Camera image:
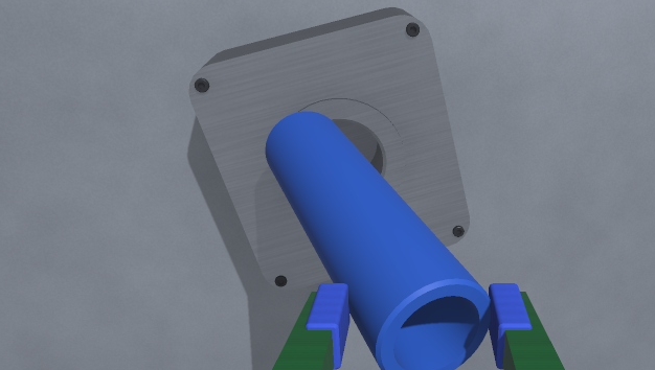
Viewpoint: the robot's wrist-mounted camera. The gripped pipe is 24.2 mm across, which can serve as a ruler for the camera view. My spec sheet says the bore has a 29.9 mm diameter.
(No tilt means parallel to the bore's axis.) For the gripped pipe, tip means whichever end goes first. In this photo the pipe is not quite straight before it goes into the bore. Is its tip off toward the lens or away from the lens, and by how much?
Toward the lens, 5°
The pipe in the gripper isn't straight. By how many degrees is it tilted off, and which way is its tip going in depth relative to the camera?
5°, tip toward the camera
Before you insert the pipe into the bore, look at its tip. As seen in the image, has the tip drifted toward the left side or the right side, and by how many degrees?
The left side, 17 degrees
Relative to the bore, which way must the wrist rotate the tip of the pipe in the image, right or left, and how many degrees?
Right, 17 degrees
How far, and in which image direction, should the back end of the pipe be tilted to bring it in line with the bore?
17° to the left
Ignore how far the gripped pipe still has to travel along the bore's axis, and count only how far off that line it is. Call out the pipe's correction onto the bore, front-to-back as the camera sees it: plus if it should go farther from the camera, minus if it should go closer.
+10.8 mm
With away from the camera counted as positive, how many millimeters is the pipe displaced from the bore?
-10.8 mm
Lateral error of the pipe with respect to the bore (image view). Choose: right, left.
Left
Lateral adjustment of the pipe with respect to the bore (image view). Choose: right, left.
Right
